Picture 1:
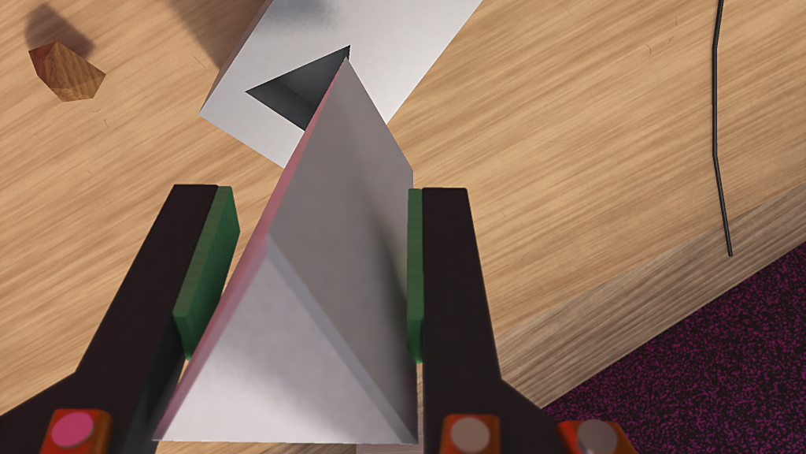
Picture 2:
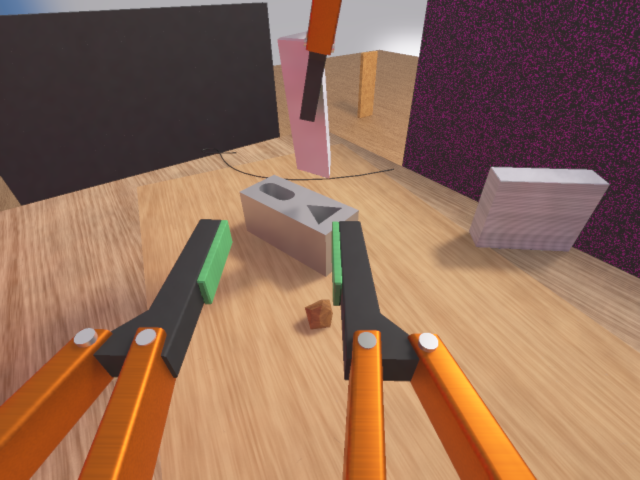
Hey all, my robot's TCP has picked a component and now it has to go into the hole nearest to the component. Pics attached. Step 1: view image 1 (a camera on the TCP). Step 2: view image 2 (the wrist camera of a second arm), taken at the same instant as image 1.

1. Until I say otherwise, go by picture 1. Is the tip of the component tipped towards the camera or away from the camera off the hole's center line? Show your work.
If it were straight, the component would be seen about 20° from end-on
It's seen about 17° from end-on
Its tail end leans 20 - 17 = 3° towards the camera, so its tip points away from the camera
Answer: Away
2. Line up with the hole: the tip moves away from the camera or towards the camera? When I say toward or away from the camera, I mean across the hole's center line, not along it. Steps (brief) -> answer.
Picture 1: tip at (348, 132), hole at (311, 98)
Picture 2: tip at (319, 169), hole at (322, 212)
Let g be the gap along the axis, d the offset away from picture 1's camera, and s the offset to the right in picture 1
s ≈ 10.2 mm
In picture 1 it looks 8.4 mm out along the axis: 0.3 g + 0.95 d - 0.07 s = 8.4
In picture 2 it looks 39.5 mm out along the axis: 0.83 g - 0.03 d + 0.55 s = 39.5
Solving: g = 40.7 mm, d = -3.3 mm
Answer: Away
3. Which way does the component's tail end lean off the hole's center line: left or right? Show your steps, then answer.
Tip at (348, 132)
50 mm back along its center line: (327, 205)
If it were straight, that would be at (357, 218)
The difference has a component of 29.3 px left
At about 4.97 px/mm, that's 29.3 / 4.97 = 5.9 mm
Its tail end leans asin(5.9 / 50) = 7° that way, so its tip points right
Answer: Left
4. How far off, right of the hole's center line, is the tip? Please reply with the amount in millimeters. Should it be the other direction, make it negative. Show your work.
Tip at (348, 132), hole at (311, 98)
Gap along the axis ≈ 40.5 mm
Pushed straight in, it lands at (343, 88)
Its miss has a component of 31.9 px right
Scale that way ≈ 3.12 px/mm
Offset = 31.9 / 3.12 = 10.2 mm
Answer: 10.2
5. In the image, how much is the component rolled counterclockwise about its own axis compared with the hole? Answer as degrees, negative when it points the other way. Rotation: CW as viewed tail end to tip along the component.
37
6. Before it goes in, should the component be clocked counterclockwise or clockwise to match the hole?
clockwise
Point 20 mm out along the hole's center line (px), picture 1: (311, 118)
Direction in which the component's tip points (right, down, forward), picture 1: [0.01, -0.42, 0.91]
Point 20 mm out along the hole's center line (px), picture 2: (322, 194)
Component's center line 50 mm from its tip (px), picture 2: (314, 116)
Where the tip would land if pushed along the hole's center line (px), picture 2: (319, 206)
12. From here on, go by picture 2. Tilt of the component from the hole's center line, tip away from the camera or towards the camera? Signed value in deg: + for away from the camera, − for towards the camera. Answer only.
7
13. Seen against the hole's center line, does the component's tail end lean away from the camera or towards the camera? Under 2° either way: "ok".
Towards
